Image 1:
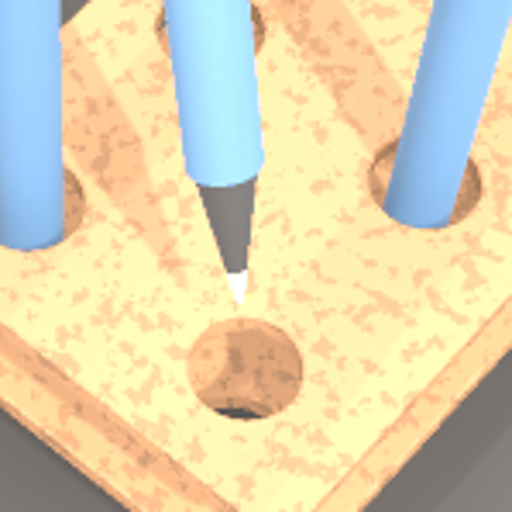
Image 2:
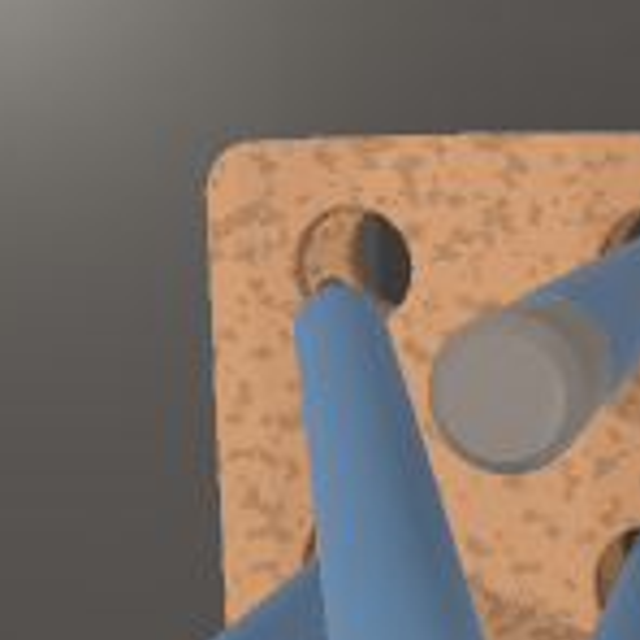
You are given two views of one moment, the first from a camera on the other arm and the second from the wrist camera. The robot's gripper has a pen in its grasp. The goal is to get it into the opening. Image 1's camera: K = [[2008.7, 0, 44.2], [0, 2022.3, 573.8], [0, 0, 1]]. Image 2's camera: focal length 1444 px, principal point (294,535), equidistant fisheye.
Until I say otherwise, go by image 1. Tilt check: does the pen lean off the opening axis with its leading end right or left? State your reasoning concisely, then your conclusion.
Leading end at (239,300)
30 mm back along its center line: (216,92)
If it were straight, that would be at (259,163)
The difference has a component of 53.3 px left
At about 8.72 px/mm, that's 53.3 / 8.72 = 6.1 mm
Its tail end leans asin(6.1 / 30) = 12° that way, so its leading end points right
Answer: right
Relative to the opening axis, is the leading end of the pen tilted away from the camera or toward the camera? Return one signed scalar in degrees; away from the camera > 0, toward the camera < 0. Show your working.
Leading end at (239,300)
30 mm back along its center line: (216,92)
If it were straight, that would be at (259,163)
The difference has a component of 79.0 px away from the camera
At about 7.34 px/mm, that's 79.0 / 7.34 = 10.8 mm
Its tail end leans asin(10.8 / 30) = 21° that way, so its leading end points toward the camera
Answer: -21
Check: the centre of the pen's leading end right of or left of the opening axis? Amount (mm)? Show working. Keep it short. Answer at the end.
Leading end at (239,300), opening at (245,366)
Gap along the axis ≈ 15.3 mm
Pushed straight in, it lands at (231,359)
Its miss has a component of 14.6 px left
Scale that way ≈ 7.5 px/mm
Offset = 14.6 / 7.5 = 1.9 mm
Answer: left, 1.9 mm
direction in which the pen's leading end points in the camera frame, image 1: [0.16, 0.71, 0.69]
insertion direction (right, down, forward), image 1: [0.02, 0.39, 0.92]
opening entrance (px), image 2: (351,268)
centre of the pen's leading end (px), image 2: (328,275)
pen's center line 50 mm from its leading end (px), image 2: (362,438)
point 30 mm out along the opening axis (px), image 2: (266,291)
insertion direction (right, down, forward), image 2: [0.34, -0.25, 0.90]
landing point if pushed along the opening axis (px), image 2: (367,265)
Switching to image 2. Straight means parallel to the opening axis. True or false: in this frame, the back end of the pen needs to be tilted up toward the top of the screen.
True
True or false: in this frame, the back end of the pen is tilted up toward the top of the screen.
False
